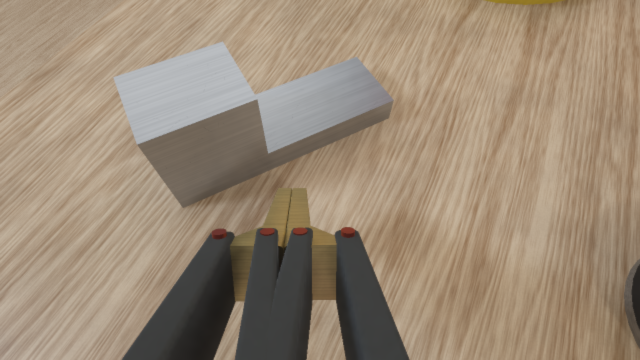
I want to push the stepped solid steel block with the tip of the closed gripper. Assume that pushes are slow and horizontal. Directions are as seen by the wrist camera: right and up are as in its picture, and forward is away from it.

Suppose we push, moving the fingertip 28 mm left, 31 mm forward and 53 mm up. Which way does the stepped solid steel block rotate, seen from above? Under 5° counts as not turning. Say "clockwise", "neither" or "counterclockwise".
counterclockwise

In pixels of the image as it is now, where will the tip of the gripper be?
(245, 105)

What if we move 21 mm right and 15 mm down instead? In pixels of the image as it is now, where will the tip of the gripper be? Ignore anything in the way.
(340, 241)

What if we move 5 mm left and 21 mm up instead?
(282, 162)

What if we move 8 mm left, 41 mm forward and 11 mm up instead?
(284, 182)

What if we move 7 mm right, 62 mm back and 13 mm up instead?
(299, 179)

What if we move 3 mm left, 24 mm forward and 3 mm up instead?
(290, 199)

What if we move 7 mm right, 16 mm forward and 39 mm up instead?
(310, 126)
